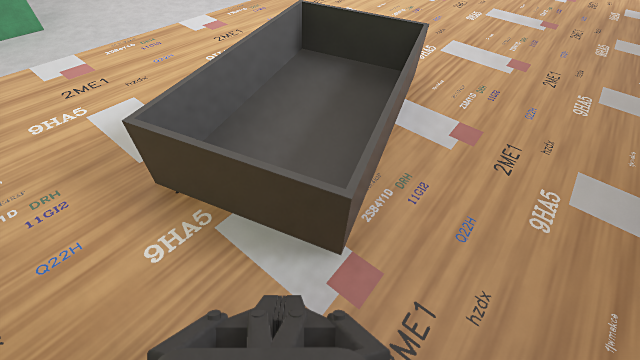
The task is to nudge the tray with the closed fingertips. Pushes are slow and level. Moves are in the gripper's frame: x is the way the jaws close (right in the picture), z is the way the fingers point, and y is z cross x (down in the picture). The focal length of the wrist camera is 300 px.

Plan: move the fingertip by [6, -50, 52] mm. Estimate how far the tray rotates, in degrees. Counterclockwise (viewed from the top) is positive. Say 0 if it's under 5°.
0

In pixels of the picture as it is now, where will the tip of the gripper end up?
[301, 187]

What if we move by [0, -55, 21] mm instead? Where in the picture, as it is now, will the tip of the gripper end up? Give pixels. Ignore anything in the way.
[287, 182]

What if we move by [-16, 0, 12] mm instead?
[248, 303]

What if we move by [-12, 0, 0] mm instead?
[254, 317]

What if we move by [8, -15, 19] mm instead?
[302, 267]

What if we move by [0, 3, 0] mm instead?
[282, 323]
